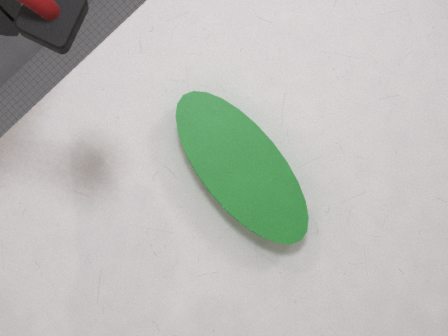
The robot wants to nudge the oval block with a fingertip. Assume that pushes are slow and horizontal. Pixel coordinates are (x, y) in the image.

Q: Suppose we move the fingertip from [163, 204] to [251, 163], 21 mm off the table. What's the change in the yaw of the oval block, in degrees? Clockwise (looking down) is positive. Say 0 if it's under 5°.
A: 0
